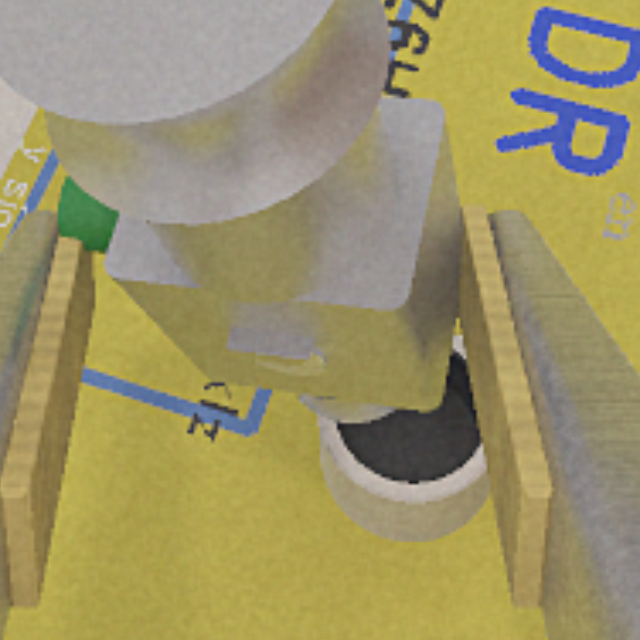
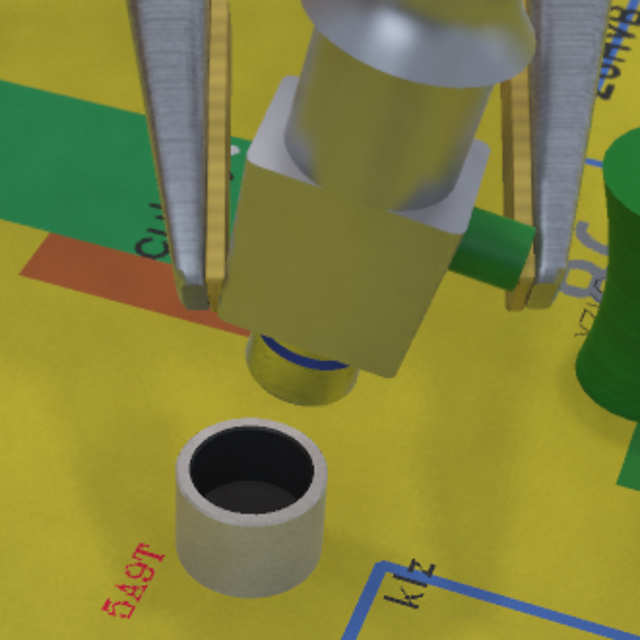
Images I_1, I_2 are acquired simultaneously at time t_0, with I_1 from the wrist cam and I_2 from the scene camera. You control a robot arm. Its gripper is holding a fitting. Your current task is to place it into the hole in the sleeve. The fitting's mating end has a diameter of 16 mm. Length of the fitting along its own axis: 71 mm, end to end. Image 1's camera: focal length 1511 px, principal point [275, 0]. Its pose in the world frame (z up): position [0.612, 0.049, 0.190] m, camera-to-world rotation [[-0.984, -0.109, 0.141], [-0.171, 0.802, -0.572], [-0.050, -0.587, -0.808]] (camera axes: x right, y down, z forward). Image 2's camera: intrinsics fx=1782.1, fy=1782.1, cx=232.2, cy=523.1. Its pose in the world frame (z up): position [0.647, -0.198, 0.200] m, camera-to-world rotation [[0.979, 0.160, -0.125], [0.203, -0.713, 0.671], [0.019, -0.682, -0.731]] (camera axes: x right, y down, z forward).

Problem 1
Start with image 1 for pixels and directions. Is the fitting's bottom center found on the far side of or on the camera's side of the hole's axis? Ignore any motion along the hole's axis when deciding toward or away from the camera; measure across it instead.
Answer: Camera's side
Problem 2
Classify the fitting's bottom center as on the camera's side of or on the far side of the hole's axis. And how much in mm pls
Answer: 2 mm to the camera's side
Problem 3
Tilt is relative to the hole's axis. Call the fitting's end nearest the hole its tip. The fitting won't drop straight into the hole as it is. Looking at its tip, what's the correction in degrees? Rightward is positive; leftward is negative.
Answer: -11°
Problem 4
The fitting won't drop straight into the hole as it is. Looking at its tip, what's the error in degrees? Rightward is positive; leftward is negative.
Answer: +11°
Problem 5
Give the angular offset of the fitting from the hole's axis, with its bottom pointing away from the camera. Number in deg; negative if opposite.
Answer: 0
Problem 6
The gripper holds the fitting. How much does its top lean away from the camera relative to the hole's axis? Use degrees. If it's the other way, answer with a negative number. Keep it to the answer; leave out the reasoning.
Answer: 0
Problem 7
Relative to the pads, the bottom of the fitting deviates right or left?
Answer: Right
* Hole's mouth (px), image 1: [411, 407]
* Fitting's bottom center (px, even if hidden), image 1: [358, 354]
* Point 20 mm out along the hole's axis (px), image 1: [415, 339]
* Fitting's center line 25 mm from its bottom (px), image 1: [305, 249]
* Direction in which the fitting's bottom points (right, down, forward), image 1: [0.24, 0.58, 0.77]
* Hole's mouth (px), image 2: [251, 469]
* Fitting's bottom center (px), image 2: [300, 367]
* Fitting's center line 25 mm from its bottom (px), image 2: [346, 228]
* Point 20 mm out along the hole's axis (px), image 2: [255, 366]
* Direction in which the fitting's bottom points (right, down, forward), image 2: [-0.21, 0.65, 0.73]
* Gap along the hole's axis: 19 mm
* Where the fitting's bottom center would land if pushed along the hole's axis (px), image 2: [294, 464]
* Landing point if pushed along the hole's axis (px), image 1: [359, 418]
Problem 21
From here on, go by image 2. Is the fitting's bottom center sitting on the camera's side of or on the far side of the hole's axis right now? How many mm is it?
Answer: 1 mm to the far side
